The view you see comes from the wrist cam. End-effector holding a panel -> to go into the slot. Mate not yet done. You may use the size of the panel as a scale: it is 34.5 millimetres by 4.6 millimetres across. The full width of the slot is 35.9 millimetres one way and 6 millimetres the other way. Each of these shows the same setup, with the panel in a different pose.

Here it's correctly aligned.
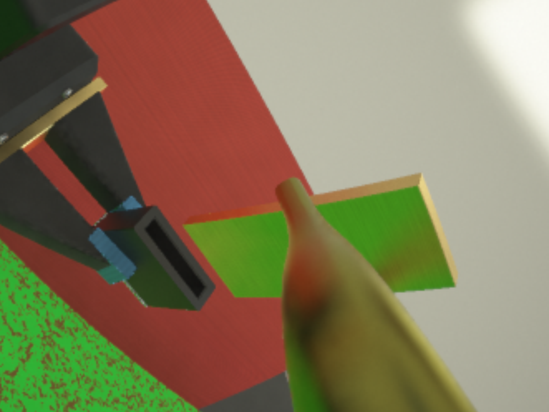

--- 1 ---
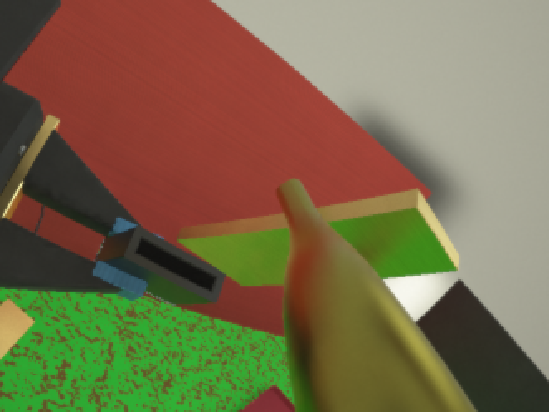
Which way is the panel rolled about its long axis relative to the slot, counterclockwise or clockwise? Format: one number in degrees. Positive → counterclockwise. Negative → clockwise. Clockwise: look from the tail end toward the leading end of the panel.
-1
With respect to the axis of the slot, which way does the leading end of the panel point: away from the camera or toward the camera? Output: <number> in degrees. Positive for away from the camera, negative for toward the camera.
-9
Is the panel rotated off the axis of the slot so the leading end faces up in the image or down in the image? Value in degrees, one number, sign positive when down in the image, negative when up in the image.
-6
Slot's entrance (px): [178, 266]
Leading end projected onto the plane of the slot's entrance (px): [178, 265]
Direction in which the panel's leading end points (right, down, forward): [-0.68, 0.26, 0.69]

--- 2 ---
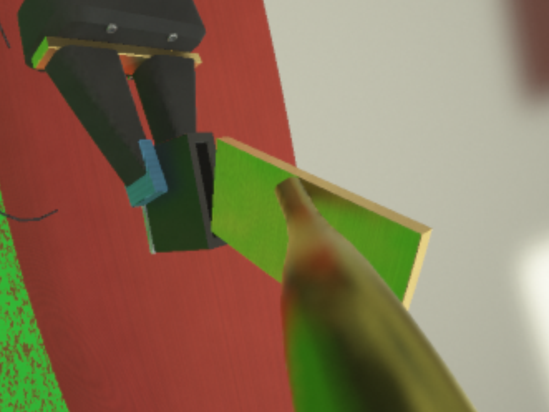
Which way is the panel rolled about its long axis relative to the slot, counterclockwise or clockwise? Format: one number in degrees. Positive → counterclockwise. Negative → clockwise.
4
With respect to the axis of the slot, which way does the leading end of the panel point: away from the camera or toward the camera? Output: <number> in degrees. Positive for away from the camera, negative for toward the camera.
15
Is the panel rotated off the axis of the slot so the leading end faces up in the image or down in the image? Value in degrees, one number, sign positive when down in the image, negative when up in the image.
-27
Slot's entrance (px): [211, 189]
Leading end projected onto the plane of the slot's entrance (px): [197, 189]
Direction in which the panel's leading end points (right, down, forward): [-0.52, -0.23, 0.83]

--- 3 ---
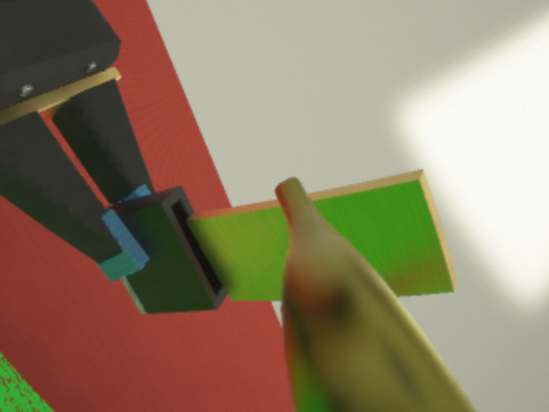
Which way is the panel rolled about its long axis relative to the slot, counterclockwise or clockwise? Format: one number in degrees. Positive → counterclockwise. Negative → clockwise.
3
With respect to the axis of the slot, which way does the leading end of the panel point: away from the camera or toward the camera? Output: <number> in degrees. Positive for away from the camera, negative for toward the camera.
12
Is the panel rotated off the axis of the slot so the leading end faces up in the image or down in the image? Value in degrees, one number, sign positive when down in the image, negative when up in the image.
-4
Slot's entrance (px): [199, 248]
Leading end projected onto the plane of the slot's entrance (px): [206, 259]
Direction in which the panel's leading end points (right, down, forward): [-0.68, 0.26, 0.69]

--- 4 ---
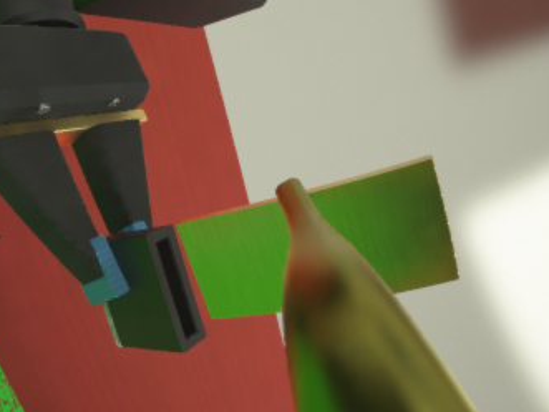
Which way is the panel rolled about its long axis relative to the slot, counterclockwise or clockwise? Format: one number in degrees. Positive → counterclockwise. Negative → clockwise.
6
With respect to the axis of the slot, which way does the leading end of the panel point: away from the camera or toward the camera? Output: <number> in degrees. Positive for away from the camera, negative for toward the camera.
-7
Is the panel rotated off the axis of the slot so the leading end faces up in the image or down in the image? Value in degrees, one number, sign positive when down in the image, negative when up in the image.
3
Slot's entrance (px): [177, 289]
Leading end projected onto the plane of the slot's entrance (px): [173, 272]
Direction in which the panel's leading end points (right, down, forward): [-0.82, 0.30, 0.48]

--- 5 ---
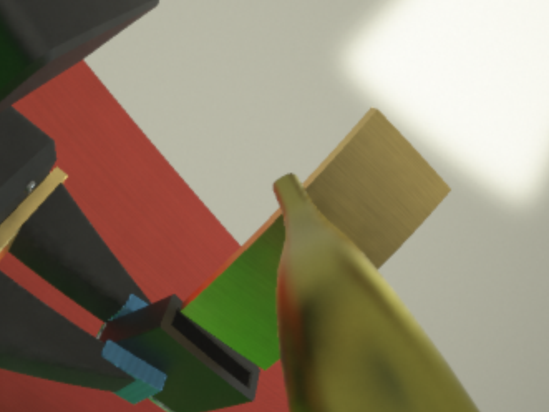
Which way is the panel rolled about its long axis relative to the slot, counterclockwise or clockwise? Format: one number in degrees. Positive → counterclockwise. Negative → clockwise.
-3
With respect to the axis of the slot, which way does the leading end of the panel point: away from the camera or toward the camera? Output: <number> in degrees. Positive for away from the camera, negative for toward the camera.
-10
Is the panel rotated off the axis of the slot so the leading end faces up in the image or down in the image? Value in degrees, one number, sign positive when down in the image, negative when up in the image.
20
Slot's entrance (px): [215, 350]
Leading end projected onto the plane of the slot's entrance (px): [213, 342]
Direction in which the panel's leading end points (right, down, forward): [-0.66, 0.74, 0.12]

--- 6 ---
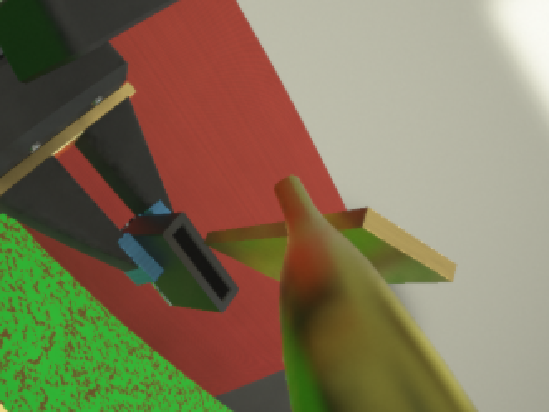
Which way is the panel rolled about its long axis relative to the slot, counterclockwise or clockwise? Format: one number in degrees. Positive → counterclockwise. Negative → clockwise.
21
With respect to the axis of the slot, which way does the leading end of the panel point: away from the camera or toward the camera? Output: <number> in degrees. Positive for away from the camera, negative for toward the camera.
17
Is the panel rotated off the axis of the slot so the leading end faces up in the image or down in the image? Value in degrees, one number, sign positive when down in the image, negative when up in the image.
0
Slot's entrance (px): [203, 264]
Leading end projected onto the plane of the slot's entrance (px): [210, 257]
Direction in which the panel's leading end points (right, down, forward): [-0.40, 0.28, 0.87]

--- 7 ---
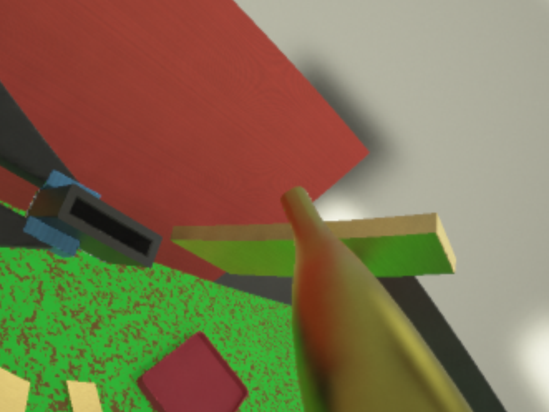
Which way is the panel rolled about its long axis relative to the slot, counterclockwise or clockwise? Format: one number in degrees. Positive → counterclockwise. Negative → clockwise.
3
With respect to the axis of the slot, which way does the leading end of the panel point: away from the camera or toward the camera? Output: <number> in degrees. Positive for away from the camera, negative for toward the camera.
-9
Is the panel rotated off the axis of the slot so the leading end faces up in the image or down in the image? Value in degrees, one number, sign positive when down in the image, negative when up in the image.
-1
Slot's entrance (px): [113, 228]
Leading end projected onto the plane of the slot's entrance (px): [151, 250]
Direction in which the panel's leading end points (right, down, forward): [-0.77, 0.16, 0.62]
